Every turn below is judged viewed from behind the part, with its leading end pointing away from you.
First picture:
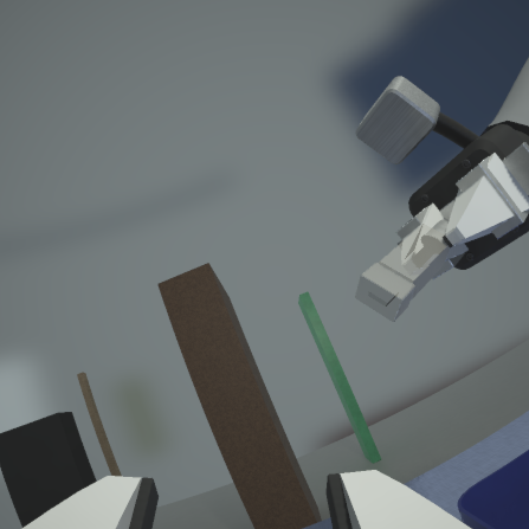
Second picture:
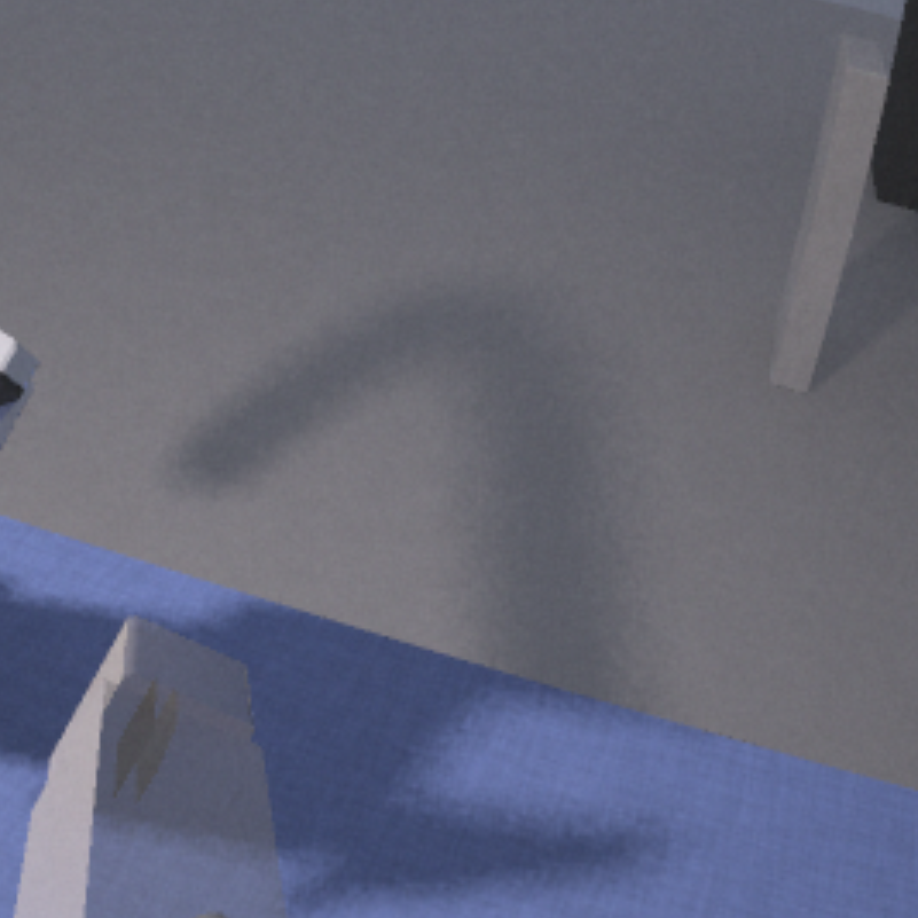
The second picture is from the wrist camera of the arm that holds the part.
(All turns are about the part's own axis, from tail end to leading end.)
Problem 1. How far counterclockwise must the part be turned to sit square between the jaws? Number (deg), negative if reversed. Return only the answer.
29
